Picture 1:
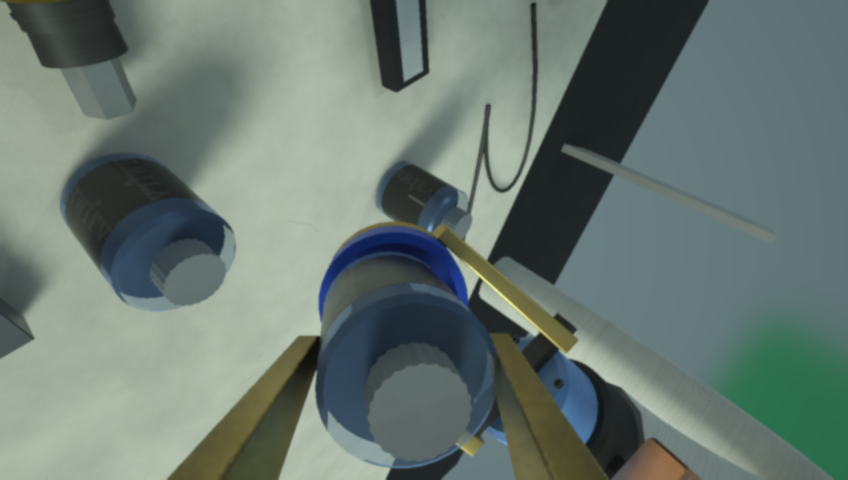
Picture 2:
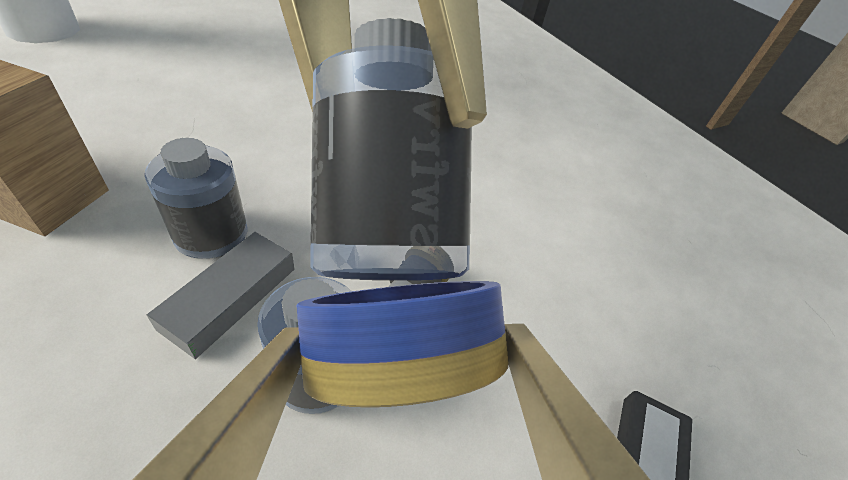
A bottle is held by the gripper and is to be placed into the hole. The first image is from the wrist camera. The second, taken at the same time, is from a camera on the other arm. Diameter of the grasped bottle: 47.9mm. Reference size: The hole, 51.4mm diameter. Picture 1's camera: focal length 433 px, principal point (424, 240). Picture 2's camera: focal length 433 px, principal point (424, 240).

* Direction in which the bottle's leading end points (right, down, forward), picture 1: [-0.19, -0.16, 0.97]
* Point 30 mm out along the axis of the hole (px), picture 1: (396, 337)

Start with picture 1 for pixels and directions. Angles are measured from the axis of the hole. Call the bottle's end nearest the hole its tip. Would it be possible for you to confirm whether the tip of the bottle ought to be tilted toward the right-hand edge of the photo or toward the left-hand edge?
It ought to be tilted toward the right-hand edge.

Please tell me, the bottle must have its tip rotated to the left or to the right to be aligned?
To the right.
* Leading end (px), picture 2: (390, 273)
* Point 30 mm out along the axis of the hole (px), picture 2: (390, 193)
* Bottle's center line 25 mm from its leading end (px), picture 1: (394, 335)
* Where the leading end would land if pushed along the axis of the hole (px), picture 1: (386, 306)

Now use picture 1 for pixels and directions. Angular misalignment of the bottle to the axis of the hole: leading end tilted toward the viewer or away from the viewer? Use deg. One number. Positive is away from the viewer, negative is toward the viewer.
3

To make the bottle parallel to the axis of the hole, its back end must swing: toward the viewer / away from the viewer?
Away
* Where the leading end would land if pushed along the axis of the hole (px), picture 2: (392, 291)
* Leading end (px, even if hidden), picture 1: (386, 311)
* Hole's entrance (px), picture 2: (399, 291)
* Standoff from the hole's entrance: 5.7 mm
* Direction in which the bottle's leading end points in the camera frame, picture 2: [-0.02, 1.00, 0.01]

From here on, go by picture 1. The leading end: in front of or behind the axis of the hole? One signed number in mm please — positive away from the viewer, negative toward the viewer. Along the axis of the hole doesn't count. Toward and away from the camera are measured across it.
0.2
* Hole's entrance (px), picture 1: (394, 305)

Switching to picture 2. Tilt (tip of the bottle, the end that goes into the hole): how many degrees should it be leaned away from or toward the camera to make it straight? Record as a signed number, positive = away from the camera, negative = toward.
-3°
